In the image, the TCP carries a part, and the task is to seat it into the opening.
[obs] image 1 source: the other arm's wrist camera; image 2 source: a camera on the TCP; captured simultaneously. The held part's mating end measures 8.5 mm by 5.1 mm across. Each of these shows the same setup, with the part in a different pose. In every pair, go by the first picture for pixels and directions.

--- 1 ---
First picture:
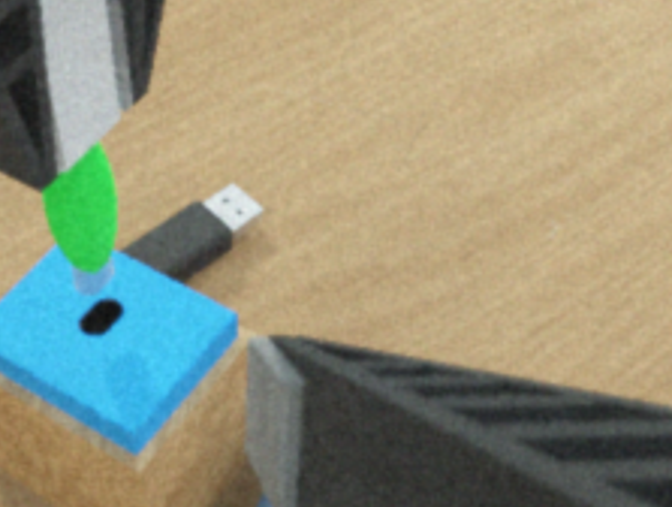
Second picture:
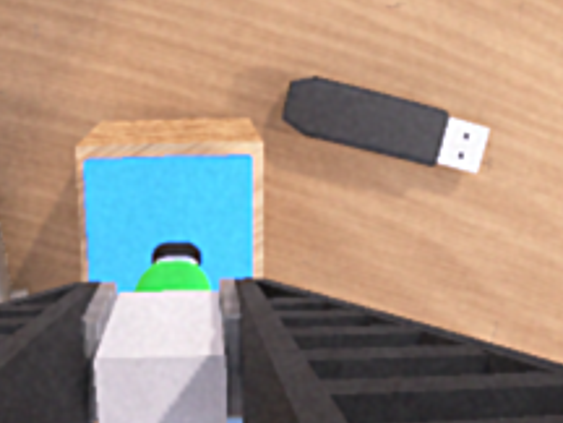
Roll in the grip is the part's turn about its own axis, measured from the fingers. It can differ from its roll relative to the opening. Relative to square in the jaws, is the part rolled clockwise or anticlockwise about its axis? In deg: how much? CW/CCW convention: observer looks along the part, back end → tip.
0°

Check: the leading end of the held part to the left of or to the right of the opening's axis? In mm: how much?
0 mm

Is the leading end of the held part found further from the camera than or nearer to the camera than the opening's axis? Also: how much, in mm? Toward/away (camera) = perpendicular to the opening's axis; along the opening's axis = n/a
0 mm

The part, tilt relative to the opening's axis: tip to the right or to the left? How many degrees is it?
0°

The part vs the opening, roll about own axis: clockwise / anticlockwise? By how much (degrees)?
0°

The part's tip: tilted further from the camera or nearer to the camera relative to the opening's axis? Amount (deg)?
0°

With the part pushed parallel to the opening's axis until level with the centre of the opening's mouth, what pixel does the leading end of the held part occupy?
x=102, y=316

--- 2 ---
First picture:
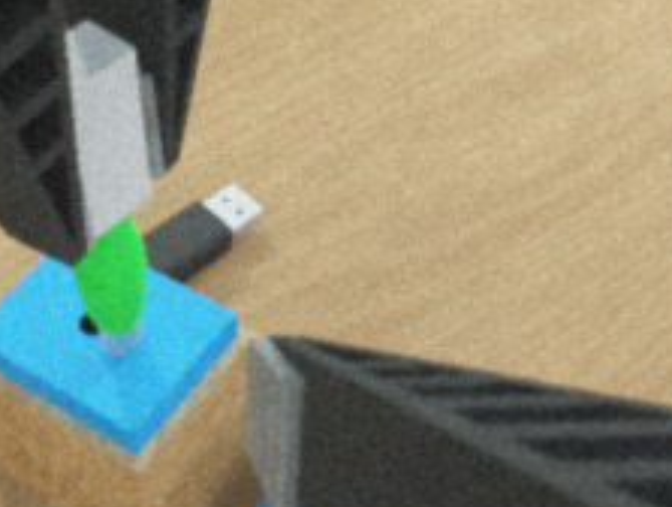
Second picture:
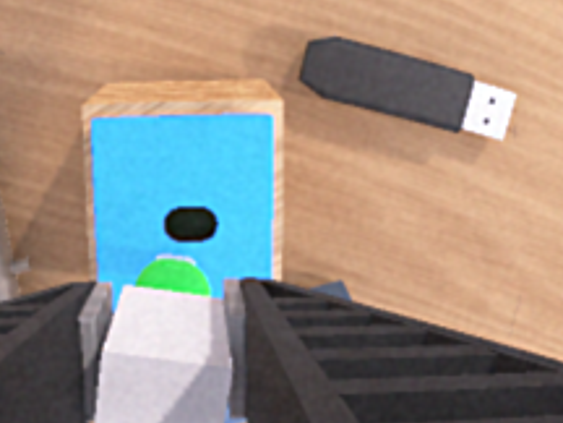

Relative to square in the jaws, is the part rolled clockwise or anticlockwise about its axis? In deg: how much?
Clockwise, 10°

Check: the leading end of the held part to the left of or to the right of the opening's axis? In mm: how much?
Right, 3 mm

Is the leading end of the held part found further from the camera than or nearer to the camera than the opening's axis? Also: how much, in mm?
Nearer, 8 mm

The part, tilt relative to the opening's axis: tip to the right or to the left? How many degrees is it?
0°

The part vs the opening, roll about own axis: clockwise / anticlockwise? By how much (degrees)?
Clockwise, 10°

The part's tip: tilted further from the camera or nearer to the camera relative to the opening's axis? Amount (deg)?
Nearer, 1°

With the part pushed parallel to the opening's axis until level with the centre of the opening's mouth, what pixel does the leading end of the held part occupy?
x=123, y=346

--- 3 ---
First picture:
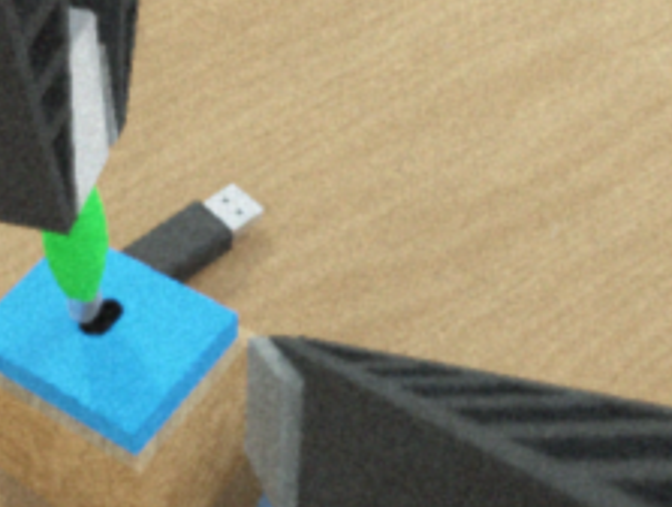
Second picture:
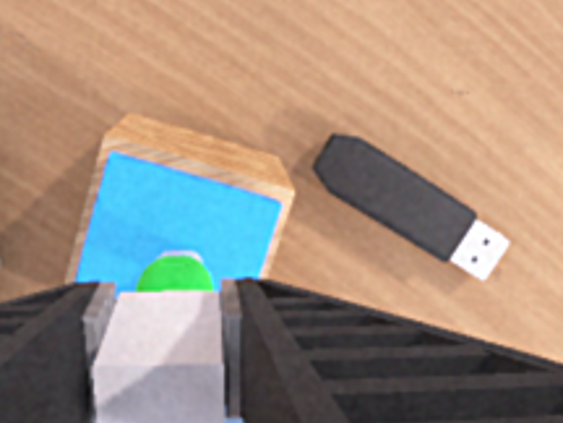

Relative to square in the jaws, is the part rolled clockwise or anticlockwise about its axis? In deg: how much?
0°

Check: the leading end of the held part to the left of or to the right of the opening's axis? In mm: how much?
Left, 2 mm

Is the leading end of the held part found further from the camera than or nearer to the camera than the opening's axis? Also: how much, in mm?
Further, 3 mm

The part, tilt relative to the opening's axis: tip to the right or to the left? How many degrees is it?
Left, 2°

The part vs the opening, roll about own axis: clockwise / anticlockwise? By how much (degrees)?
Anticlockwise, 18°

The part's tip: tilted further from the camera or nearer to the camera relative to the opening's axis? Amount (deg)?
Further, 2°

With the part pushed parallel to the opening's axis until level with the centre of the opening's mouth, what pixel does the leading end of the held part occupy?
x=86, y=308

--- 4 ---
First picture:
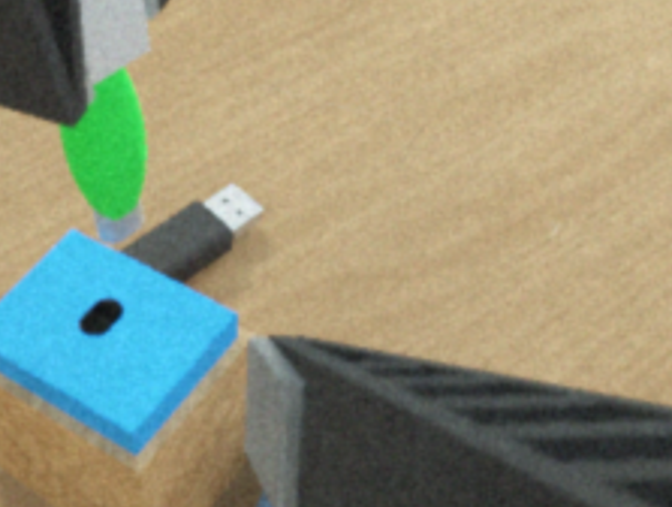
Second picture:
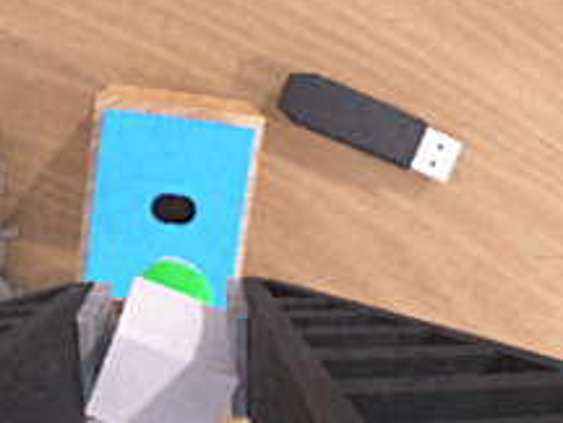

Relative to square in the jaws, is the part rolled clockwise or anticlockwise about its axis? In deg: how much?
Clockwise, 24°

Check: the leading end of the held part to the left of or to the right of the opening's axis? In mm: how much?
Right, 6 mm

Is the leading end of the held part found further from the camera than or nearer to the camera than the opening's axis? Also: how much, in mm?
Nearer, 5 mm

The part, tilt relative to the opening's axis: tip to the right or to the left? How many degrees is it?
Right, 2°

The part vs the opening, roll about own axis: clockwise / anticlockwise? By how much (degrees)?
Clockwise, 15°

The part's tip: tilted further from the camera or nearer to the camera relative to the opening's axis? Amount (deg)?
Further, 2°

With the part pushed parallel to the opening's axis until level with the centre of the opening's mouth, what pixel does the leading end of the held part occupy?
x=136, y=331

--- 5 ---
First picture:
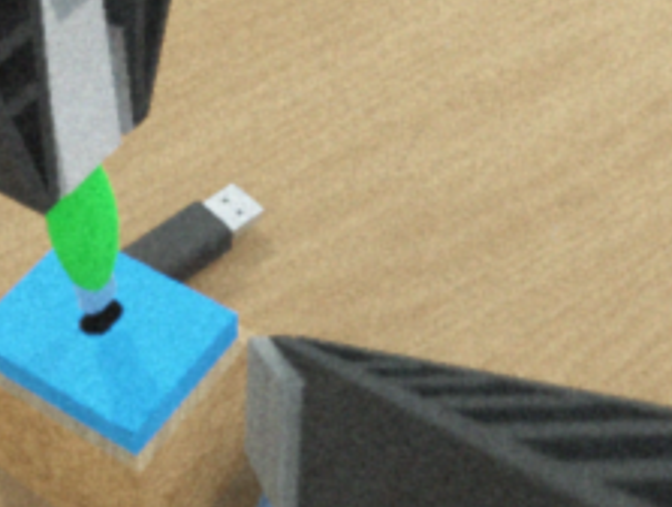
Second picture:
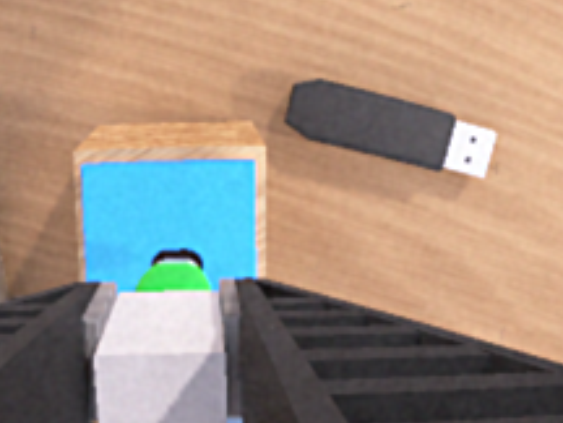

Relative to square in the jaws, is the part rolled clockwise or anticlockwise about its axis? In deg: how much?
0°

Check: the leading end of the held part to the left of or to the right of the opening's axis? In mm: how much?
0 mm

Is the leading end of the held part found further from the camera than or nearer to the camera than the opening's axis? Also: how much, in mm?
0 mm

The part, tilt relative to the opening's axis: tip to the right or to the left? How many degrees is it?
0°

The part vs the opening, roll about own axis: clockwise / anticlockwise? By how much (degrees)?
0°

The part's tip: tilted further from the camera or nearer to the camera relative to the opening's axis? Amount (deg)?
0°

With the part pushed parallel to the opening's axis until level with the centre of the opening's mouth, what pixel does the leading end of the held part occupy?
x=101, y=317
